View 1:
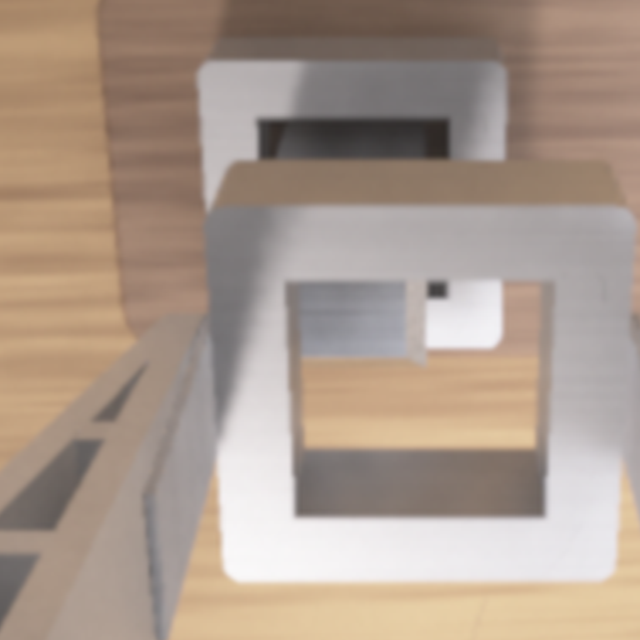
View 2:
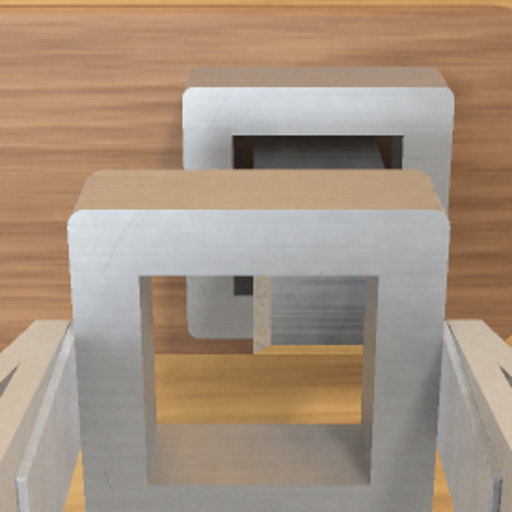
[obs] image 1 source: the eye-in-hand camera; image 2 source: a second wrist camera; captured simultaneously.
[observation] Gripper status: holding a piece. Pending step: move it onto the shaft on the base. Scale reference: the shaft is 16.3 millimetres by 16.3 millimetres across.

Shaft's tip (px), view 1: [343, 299]
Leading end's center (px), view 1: [419, 341]
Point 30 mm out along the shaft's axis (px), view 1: [326, 436]
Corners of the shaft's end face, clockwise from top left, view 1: [278, 239], [405, 239], [406, 357], [283, 357]
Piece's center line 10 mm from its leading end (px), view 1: [419, 386]
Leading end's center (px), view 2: [258, 330]
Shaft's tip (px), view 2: [326, 293]
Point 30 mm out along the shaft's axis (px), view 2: [341, 410]
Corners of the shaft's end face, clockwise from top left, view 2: [271, 241], [383, 241], [379, 344], [270, 344]
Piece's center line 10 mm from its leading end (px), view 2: [258, 368]
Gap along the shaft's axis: 10.6 mm
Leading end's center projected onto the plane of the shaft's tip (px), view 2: [258, 294]
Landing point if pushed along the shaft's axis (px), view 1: [419, 299]
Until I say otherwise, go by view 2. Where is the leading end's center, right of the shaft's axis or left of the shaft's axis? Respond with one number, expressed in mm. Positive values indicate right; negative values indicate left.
-7.5
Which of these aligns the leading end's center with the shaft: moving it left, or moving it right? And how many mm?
7.5 mm right
